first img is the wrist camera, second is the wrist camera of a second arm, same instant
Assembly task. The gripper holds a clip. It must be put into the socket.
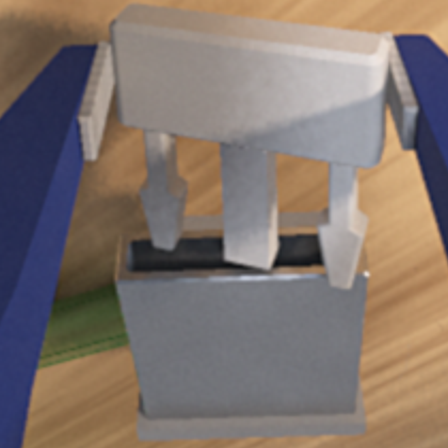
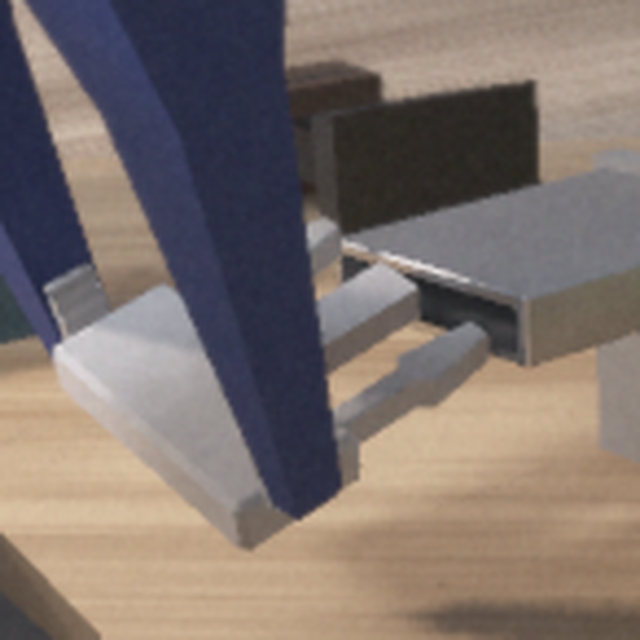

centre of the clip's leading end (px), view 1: [251, 256]
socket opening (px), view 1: [241, 252]
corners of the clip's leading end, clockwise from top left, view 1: [163, 225], [356, 266], [350, 290], [151, 245]
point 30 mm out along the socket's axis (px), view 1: [233, 131]
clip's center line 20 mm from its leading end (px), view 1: [248, 151]
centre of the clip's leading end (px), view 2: [403, 287]
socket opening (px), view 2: [424, 301]
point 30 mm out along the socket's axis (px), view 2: [226, 359]
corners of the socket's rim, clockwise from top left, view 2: [339, 252], [517, 307], [518, 355], [343, 295]
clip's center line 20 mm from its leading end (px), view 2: [280, 363]
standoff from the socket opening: 1.9 mm
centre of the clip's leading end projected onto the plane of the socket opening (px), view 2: [415, 284]
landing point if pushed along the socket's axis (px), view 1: [252, 262]
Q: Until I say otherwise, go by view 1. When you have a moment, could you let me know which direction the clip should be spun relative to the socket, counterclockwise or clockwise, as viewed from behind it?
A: Counterclockwise
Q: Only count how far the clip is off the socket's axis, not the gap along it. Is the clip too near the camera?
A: Yes
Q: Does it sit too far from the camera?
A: No.
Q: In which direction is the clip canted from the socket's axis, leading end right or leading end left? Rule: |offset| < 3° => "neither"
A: neither
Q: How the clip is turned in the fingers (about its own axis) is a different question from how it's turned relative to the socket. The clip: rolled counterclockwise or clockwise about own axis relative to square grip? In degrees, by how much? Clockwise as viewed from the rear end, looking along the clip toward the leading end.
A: 19° clockwise
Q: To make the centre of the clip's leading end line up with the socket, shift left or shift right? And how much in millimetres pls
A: 1.7 mm left
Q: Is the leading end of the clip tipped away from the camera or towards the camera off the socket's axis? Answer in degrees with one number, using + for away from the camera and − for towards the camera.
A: -15
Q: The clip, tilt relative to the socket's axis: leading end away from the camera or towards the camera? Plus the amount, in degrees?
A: 15° towards
